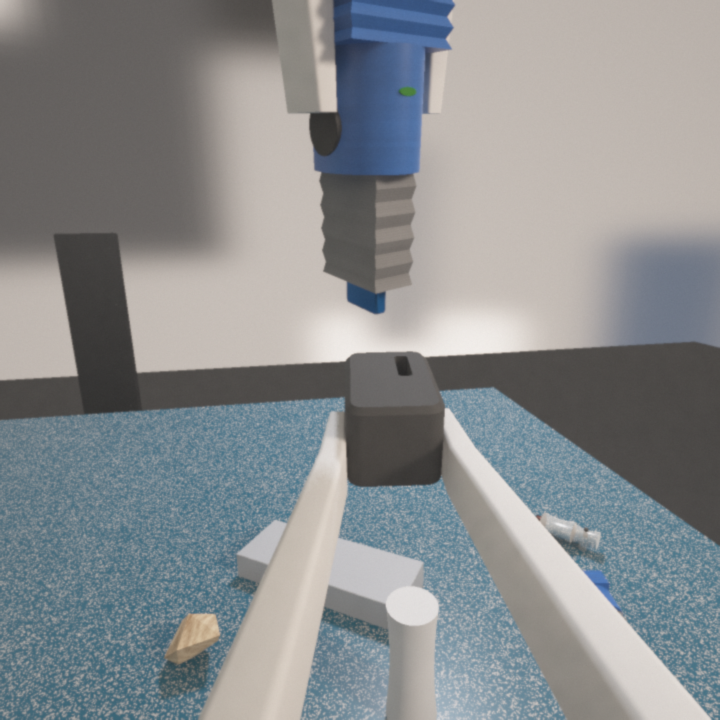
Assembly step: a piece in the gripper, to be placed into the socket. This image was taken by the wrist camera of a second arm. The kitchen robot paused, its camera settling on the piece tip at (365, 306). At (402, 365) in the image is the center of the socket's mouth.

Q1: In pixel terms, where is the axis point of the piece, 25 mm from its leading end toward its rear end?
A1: (365, 211)
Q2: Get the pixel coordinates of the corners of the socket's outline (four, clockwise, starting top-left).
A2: (393, 356), (406, 355), (413, 375), (398, 376)
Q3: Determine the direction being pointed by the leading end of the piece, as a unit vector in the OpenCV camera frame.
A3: [0.01, 0.90, 0.44]
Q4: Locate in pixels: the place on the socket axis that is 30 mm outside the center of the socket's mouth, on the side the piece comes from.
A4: (405, 261)
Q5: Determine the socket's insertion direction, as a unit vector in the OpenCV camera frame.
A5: [0.02, 0.92, 0.38]
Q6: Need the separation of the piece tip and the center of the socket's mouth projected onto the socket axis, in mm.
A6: 18 mm
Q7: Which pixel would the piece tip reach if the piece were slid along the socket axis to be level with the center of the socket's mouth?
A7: (366, 368)
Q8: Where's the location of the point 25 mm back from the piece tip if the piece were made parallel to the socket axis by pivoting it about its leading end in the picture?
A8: (364, 210)
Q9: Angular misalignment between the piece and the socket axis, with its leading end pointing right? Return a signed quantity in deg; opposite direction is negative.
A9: -1
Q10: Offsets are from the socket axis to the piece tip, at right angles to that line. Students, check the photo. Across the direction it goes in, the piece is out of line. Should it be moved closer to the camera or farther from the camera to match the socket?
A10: Farther
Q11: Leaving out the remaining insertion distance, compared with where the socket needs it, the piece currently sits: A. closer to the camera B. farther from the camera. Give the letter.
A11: A
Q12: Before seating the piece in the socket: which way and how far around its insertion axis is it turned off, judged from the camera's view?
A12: counterclockwise 34°
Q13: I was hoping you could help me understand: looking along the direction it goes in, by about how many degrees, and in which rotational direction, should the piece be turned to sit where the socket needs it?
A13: 34° clockwise
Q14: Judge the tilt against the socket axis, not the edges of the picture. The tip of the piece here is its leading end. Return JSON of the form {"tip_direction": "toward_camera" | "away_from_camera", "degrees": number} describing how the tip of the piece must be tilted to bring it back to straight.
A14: {"tip_direction": "toward_camera", "degrees": 4}
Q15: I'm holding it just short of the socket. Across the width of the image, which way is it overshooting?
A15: To the left.
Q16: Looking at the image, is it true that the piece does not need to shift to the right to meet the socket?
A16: No
